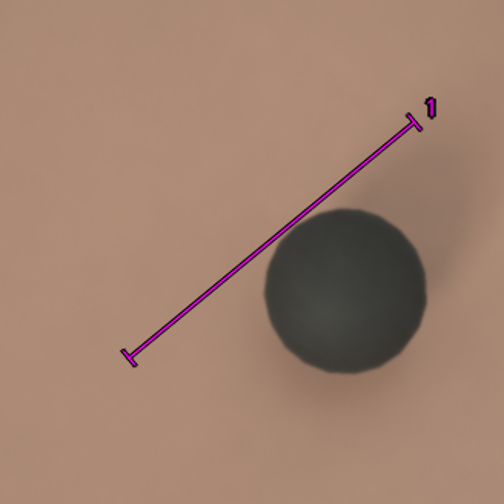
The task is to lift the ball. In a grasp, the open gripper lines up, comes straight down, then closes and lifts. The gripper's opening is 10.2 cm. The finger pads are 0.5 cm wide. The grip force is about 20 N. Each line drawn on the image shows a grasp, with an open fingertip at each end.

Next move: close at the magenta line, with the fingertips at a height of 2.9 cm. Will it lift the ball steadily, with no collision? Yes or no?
No
